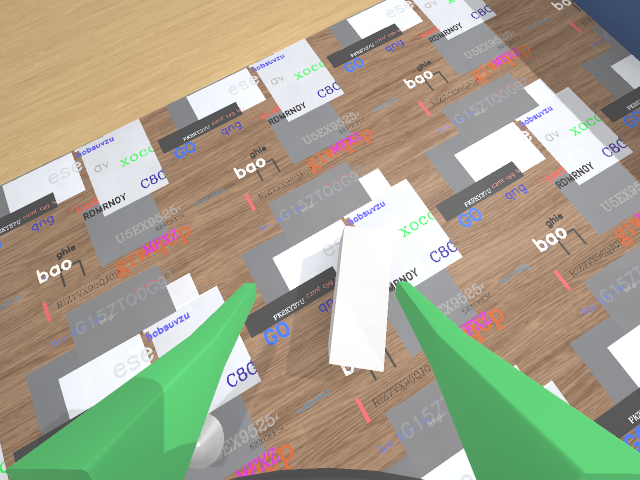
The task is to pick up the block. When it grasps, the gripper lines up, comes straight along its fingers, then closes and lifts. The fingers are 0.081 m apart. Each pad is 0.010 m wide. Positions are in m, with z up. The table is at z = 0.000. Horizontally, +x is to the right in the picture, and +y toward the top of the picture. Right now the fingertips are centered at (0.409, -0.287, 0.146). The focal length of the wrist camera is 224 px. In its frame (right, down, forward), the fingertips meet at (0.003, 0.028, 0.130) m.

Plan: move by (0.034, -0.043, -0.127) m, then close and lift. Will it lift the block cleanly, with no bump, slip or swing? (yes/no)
yes

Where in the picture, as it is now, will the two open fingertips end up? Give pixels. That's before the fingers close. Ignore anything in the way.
(319, 328) and (394, 328)

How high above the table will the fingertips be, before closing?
0.018 m

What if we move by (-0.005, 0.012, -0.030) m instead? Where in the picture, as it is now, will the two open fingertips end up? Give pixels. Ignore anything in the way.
(262, 272) and (374, 271)

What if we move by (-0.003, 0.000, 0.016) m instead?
(240, 289) and (399, 288)
